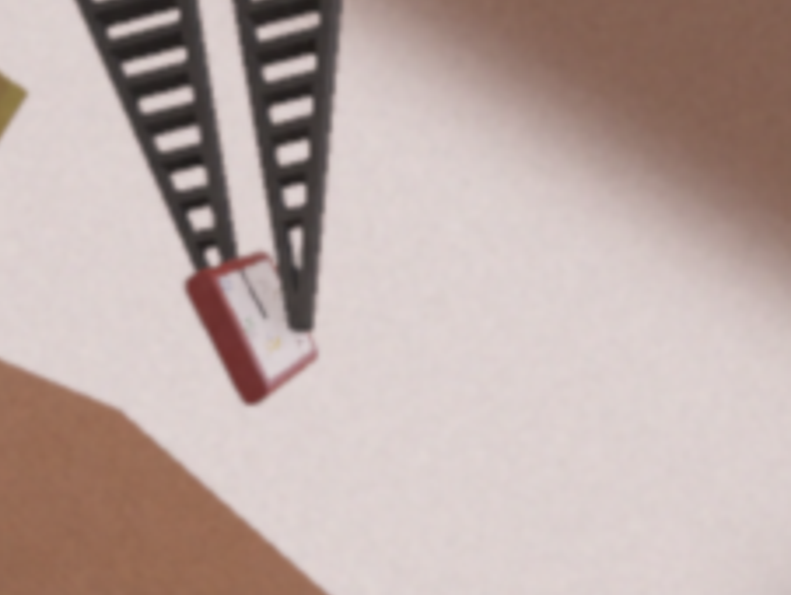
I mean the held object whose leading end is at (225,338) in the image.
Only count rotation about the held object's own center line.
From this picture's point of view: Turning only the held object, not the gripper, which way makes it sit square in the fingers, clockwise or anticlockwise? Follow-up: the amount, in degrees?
clockwise, 14 deg
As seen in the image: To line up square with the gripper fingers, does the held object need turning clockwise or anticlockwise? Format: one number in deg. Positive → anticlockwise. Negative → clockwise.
-14
